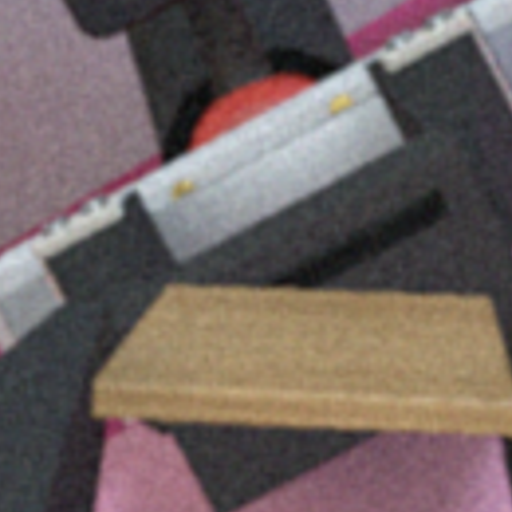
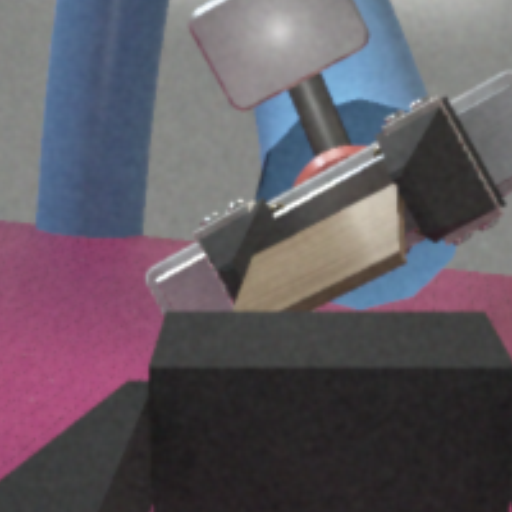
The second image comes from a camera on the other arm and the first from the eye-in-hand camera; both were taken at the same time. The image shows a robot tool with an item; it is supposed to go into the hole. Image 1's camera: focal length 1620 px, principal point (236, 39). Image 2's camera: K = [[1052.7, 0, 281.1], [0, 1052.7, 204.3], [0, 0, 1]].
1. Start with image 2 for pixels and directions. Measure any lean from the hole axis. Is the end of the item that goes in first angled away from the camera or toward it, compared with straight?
away
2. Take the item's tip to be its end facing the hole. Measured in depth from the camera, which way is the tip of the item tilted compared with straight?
Away from the camera
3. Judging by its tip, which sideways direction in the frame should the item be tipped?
Right
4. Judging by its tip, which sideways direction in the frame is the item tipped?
Left
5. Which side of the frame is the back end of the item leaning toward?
Right
